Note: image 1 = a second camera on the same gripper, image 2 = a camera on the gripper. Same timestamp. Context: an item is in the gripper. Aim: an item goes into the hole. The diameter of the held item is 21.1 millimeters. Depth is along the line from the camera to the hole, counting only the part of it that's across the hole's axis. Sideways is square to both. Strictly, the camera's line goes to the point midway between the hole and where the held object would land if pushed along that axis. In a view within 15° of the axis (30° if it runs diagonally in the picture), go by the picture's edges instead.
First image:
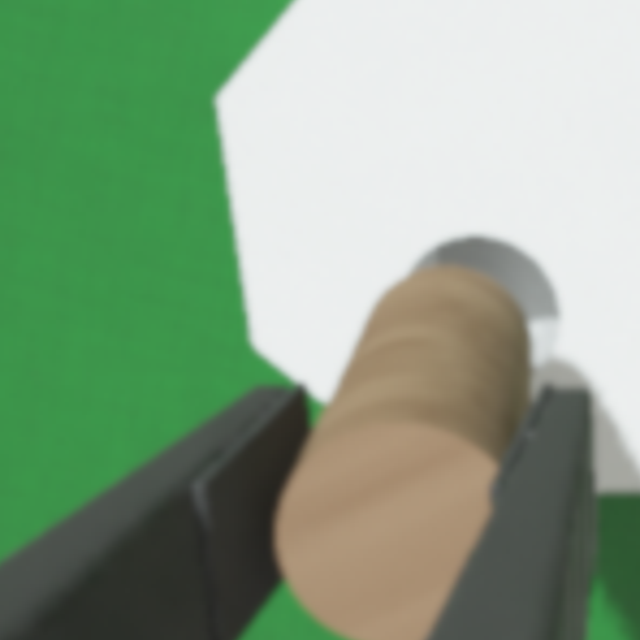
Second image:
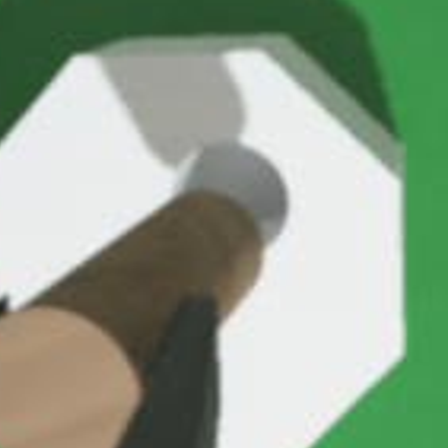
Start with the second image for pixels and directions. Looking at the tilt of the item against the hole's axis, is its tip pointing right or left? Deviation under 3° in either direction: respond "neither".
Right
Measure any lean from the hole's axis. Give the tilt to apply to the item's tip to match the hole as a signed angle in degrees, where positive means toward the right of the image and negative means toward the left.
-6°
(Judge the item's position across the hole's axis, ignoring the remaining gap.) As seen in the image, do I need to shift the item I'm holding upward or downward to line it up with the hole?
upward
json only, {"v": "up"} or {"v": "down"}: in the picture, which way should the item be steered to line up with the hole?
{"v": "up"}
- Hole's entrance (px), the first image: (479, 314)
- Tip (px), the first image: (448, 348)
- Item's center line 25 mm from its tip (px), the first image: (434, 406)
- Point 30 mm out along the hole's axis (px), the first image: (443, 373)
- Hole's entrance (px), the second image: (230, 202)
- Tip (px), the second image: (204, 250)
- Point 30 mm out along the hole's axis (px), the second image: (202, 241)
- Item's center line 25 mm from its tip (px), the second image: (158, 294)
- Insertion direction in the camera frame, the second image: [0.04, -0.33, 0.94]
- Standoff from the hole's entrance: 27 mm
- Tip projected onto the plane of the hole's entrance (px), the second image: (229, 214)
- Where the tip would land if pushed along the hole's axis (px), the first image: (480, 297)
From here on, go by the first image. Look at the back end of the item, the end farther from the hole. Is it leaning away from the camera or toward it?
Toward it
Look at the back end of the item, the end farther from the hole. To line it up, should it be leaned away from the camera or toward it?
Away
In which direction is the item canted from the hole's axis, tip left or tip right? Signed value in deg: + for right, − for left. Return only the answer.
-5
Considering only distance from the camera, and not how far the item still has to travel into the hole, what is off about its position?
It is too close to the camera
